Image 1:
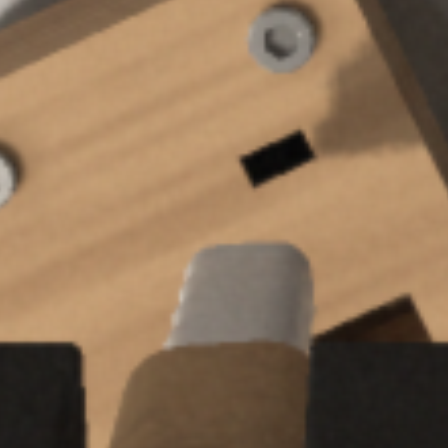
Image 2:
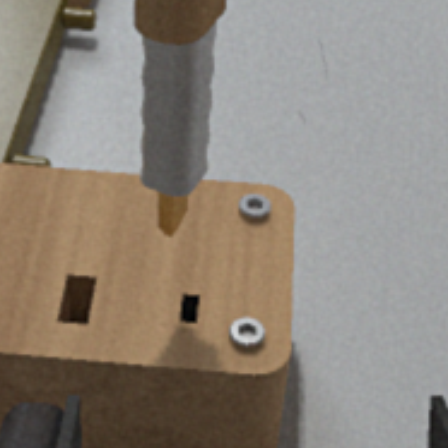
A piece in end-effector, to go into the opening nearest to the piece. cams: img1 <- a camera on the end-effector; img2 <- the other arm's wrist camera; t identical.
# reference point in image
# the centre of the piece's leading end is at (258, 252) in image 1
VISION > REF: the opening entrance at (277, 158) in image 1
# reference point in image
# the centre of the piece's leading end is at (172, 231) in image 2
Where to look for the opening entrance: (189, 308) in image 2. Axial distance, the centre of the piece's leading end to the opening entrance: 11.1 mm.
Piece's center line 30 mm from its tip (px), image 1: (228, 403)
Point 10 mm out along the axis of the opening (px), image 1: (275, 195)
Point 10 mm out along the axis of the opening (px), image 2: (192, 254)
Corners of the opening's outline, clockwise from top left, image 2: (182, 293), (200, 295), (197, 323), (178, 322)
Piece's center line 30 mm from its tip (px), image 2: (180, 24)
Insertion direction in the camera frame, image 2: [-0.03, 0.73, 0.68]
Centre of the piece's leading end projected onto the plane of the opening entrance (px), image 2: (170, 291)
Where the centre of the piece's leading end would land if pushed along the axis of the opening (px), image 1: (261, 208)
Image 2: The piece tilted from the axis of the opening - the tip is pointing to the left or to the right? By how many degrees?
0°
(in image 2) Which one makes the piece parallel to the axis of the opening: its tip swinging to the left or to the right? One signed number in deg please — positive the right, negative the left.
0
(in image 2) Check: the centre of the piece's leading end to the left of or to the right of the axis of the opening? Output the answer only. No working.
Left
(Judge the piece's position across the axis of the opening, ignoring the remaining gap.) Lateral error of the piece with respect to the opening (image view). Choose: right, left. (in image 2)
Left
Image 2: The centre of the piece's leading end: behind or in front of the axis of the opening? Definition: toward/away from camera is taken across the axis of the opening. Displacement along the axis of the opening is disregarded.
Behind
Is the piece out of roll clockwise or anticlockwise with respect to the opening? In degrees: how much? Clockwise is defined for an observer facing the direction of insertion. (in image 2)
Clockwise, 21°
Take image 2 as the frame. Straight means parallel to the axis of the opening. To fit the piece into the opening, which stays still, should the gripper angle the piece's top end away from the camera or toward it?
Angle the top end 2 degrees toward the camera.
